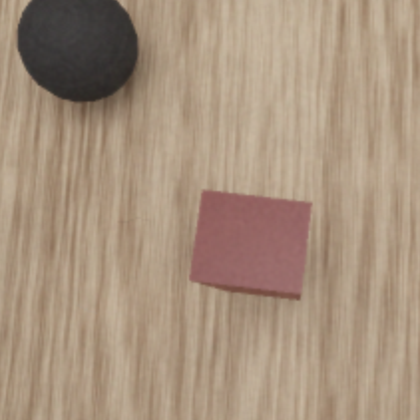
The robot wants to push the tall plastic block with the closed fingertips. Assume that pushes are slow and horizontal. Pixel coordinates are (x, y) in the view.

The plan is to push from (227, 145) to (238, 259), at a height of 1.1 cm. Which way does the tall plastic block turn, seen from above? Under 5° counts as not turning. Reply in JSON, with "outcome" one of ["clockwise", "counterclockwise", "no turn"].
{"outcome": "counterclockwise"}
